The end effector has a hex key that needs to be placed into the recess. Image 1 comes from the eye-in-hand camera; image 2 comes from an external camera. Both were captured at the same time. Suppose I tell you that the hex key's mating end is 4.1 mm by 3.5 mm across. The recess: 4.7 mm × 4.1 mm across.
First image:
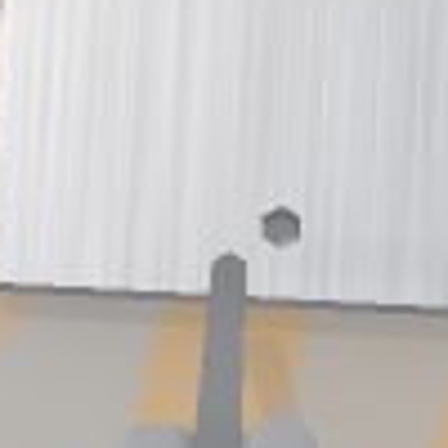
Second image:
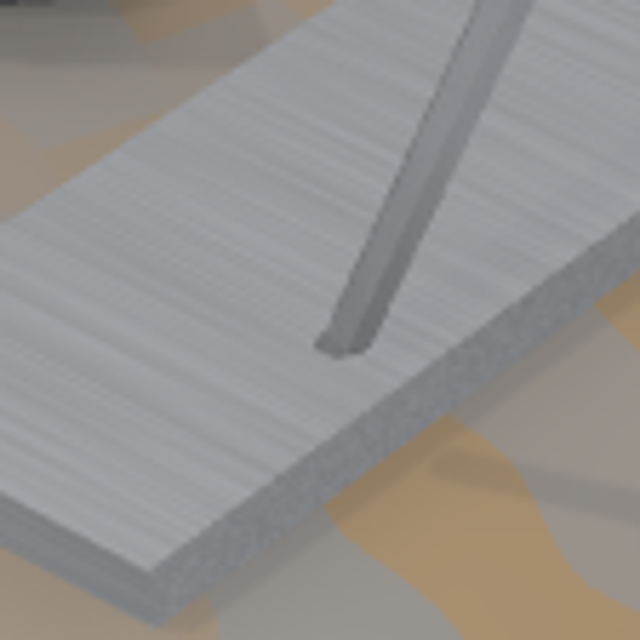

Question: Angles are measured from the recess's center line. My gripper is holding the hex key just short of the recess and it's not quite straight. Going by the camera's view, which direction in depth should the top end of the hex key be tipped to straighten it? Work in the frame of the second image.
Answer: Away from the camera
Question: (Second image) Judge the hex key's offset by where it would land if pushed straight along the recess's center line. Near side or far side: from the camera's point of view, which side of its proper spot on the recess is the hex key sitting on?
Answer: Near side
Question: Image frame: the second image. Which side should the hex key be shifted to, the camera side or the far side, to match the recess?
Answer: The far side, 8 mm.
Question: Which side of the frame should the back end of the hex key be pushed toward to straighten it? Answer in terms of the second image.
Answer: Left
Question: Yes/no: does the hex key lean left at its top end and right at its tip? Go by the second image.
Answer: no
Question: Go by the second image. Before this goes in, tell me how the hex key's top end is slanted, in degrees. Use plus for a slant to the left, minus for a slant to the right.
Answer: -18°
